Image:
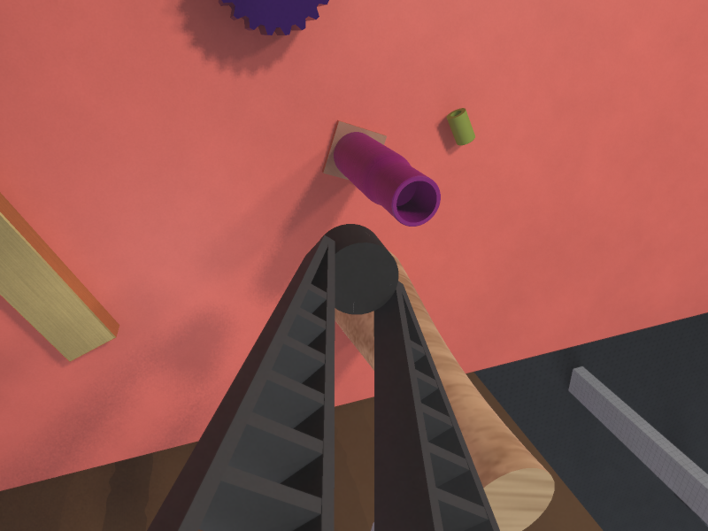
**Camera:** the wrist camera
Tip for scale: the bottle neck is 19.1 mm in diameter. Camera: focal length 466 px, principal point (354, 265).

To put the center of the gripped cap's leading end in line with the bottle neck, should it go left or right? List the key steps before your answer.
Leading end at (348, 257), bottle neck at (416, 202)
Gap along the axis ≈ 9.9 mm
Pushed straight on, it lands at (340, 245)
Its miss has a component of 75.8 px left
Scale that way ≈ 2.65 px/mm
Offset = 75.8 / 2.65 = 28.6 mm
Answer: right

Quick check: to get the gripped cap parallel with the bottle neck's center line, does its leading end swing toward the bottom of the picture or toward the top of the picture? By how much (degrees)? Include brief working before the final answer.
Leading end at (348, 257)
10 mm back along its center line: (354, 268)
If it were straight, that would be at (356, 270)
The difference has a component of 1.6 px toward the top of the picture
At about 2.79 px/mm, that's 1.6 / 2.79 = 0.6 mm
Its back end leans asin(0.6 / 10) = 3° that way, so its leading end points toward the bottom of the picture
Answer: 3 deg up

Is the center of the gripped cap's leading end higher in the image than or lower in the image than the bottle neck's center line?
lower

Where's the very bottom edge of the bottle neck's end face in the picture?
(415, 226)

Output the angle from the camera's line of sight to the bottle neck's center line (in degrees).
30

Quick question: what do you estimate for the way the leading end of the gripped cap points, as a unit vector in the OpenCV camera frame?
[-0.22, -0.38, 0.90]

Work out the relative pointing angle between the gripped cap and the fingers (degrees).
20
